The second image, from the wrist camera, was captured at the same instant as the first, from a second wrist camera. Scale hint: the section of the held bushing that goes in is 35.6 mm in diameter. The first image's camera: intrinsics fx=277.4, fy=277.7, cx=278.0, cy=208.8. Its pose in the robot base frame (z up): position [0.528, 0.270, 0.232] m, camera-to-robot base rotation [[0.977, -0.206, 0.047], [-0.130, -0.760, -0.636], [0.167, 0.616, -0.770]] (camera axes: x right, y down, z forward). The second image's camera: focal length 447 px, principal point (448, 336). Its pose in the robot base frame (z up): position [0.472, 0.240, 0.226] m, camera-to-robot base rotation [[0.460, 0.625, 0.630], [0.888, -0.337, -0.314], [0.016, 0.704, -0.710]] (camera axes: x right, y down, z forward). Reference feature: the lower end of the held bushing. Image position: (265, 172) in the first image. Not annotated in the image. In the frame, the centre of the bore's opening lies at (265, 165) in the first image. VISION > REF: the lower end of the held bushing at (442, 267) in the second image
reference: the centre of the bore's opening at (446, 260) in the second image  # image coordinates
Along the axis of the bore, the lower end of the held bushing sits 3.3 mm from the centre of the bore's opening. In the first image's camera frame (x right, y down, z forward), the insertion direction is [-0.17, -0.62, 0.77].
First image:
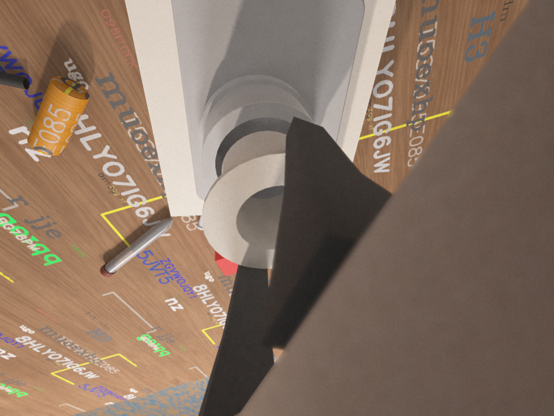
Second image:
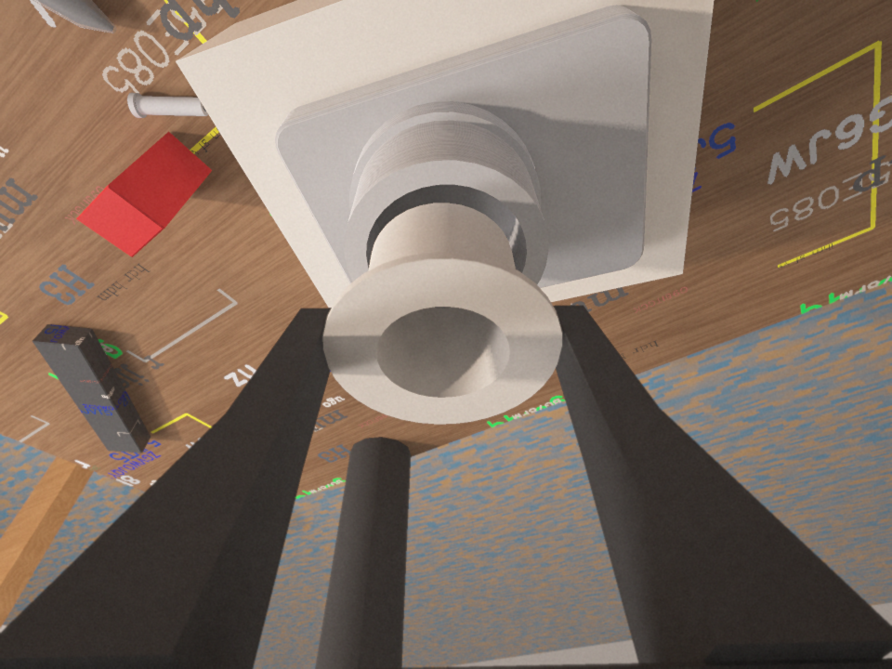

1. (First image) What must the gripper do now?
It's lined up and straight, so slide it straight in.
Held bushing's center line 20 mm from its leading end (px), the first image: (272, 201)
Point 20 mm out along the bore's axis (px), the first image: (272, 193)
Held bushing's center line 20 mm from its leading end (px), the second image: (442, 321)
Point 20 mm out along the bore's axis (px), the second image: (447, 311)
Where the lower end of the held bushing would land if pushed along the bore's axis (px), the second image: (442, 260)
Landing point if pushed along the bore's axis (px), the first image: (264, 168)
